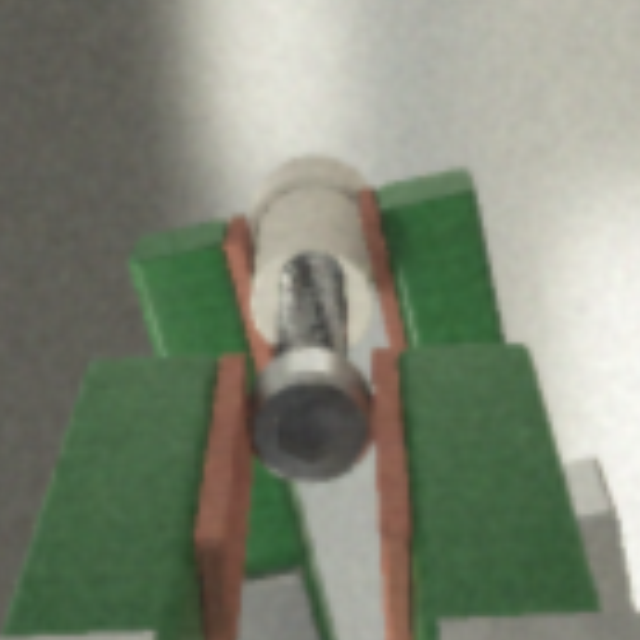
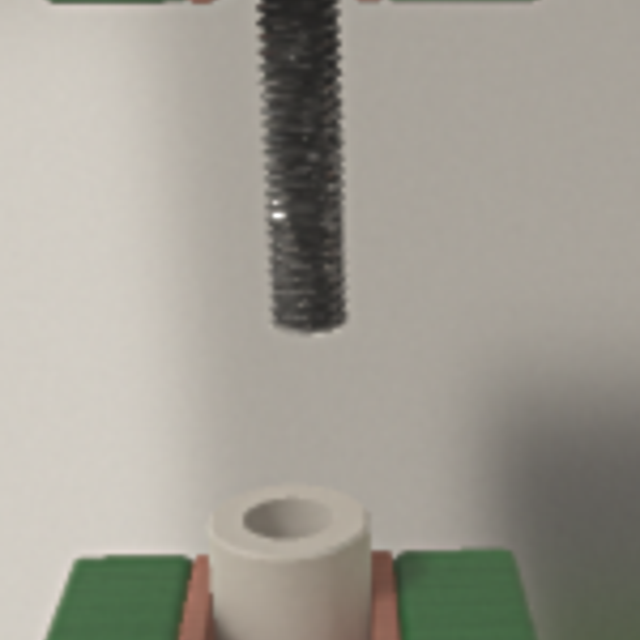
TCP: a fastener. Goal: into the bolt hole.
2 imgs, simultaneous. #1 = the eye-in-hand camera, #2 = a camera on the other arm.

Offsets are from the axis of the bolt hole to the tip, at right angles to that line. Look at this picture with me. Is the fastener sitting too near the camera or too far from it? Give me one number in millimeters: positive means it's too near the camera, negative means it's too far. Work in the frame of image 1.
+10.7 mm
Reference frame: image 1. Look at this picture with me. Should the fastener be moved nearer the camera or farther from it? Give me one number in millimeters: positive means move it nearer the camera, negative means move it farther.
-10.7 mm
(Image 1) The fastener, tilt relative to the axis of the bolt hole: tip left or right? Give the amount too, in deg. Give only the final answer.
0°
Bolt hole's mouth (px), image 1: (312, 305)
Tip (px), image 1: (312, 279)
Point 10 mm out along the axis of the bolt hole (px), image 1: (312, 337)
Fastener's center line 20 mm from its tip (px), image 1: (311, 351)
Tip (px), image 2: (308, 323)
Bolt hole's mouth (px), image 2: (288, 518)
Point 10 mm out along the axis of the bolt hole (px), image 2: (283, 425)
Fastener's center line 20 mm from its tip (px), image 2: (302, 118)
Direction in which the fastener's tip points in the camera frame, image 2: [0.02, 0.88, 0.48]
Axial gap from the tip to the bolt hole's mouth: 16.6 mm
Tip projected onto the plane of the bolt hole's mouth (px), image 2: (314, 473)
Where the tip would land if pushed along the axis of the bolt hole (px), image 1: (313, 229)
